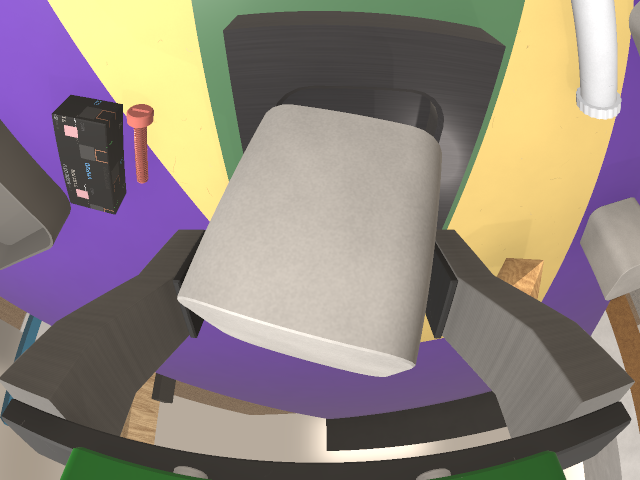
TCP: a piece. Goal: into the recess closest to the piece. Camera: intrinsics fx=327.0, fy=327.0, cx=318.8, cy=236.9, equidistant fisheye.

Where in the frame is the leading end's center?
(347, 174)

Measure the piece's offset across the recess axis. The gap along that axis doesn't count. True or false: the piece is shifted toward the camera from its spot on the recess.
True

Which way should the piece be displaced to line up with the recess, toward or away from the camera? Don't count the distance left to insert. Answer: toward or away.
away

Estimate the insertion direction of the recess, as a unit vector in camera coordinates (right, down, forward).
[0.00, -0.78, 0.62]

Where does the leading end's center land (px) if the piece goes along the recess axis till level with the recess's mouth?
(345, 148)

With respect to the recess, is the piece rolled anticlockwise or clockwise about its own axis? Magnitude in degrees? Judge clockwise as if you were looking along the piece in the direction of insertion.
0 deg

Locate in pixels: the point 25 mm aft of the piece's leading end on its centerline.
(330, 233)

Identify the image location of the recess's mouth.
(356, 159)

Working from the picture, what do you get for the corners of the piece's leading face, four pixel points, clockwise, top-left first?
(257, 99), (451, 134), (410, 231), (280, 202)

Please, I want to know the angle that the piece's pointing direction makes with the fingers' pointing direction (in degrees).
37

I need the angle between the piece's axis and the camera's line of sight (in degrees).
52

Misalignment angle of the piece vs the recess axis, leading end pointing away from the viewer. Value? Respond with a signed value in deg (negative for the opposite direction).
-9

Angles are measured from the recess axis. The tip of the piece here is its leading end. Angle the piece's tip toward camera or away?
away

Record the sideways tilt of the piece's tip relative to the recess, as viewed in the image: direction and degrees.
Right, 17°

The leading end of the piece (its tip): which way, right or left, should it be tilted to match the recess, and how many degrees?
Left, 17°

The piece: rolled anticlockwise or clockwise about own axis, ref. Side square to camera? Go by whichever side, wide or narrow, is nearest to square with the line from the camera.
anticlockwise

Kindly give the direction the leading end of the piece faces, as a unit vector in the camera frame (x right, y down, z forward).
[0.26, -0.86, 0.43]
